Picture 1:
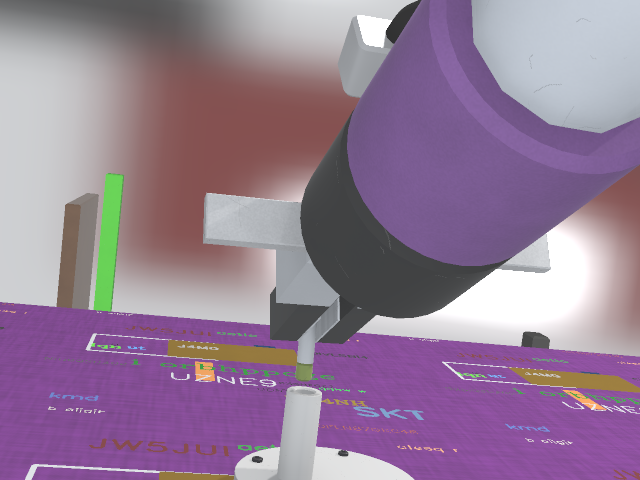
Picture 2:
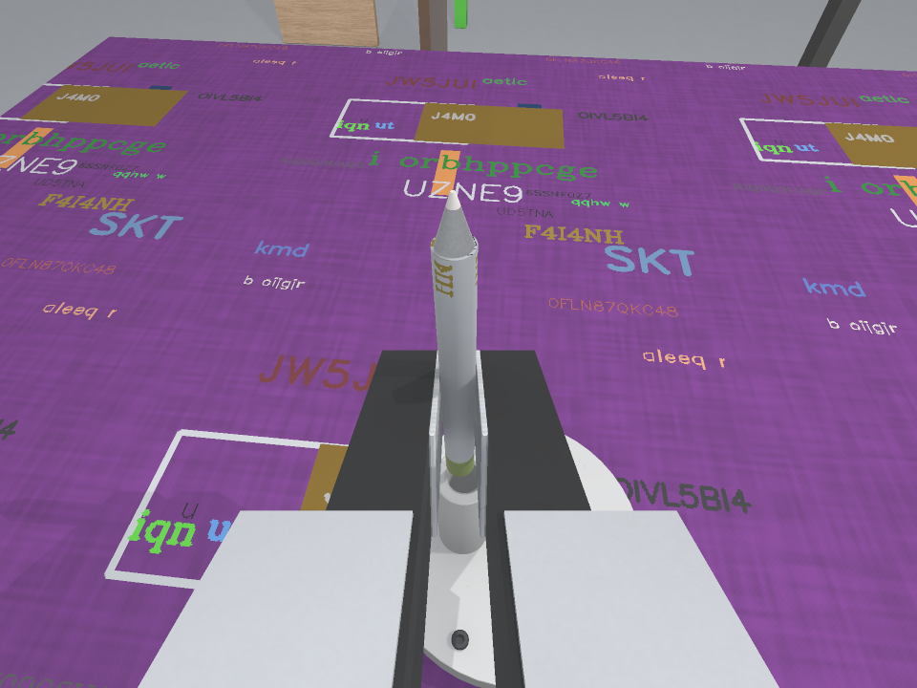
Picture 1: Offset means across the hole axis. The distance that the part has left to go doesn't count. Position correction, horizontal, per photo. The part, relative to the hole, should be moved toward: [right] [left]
Right
